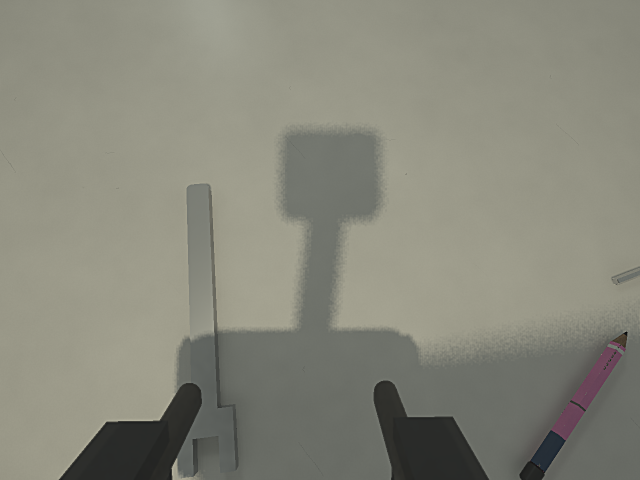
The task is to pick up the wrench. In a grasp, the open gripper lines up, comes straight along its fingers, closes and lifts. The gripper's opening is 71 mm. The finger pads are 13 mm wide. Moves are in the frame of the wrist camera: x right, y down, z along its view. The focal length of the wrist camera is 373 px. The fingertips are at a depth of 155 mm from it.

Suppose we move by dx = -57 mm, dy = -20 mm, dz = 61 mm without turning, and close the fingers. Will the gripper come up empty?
Yes.

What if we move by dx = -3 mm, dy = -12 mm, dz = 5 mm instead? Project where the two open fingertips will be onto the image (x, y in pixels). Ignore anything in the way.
(199, 363) and (364, 361)

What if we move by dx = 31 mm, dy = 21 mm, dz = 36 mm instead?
(285, 406) and (423, 404)

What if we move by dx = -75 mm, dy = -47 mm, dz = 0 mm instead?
(21, 281) and (193, 280)

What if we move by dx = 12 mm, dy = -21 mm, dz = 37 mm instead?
(249, 323) and (386, 322)

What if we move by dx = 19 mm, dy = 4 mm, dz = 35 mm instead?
(261, 375) and (400, 373)

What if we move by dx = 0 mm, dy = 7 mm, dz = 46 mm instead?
(229, 372) and (361, 370)

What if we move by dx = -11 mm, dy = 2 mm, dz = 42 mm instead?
(206, 365) and (341, 364)
